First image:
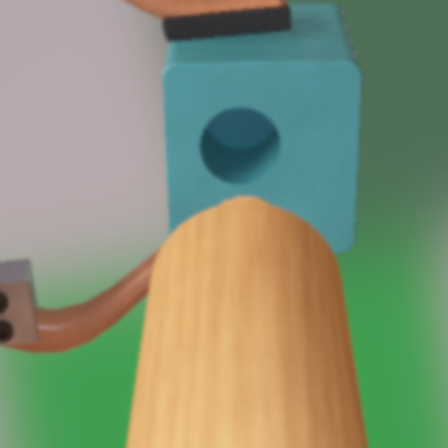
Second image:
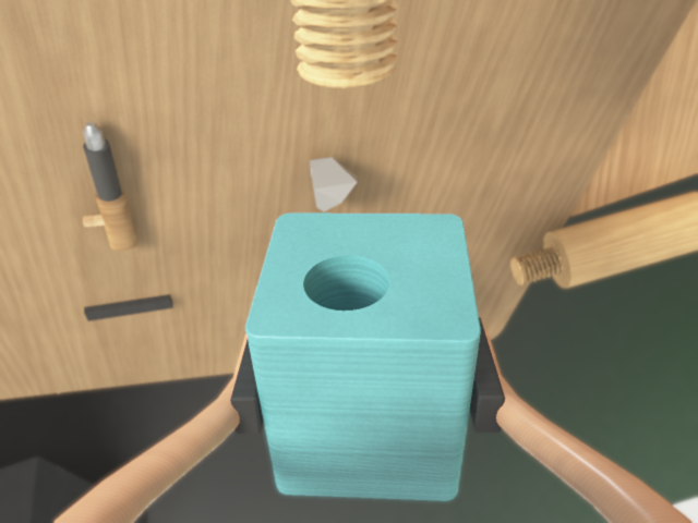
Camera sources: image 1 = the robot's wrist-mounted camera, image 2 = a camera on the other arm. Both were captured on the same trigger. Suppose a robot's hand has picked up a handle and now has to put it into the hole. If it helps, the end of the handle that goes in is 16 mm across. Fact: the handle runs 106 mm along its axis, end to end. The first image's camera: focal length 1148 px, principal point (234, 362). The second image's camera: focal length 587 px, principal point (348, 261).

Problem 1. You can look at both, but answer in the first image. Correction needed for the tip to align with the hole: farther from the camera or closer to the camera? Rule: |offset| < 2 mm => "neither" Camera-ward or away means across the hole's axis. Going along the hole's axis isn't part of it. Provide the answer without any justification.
neither
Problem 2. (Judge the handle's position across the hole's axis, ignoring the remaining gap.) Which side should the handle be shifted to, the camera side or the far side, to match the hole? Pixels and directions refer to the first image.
The camera side, 1.6 mm.
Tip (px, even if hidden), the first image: (245, 234)
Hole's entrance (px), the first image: (240, 146)
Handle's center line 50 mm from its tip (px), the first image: (246, 374)
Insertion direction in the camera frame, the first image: [0.01, -0.51, 0.86]
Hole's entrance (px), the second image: (346, 281)
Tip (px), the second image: (347, 70)
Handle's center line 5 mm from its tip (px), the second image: (346, 38)
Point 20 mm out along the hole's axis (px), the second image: (342, 196)
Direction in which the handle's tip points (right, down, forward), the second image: [0.03, 0.79, 0.61]
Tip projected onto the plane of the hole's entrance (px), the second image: (354, 278)
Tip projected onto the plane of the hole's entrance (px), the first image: (245, 153)
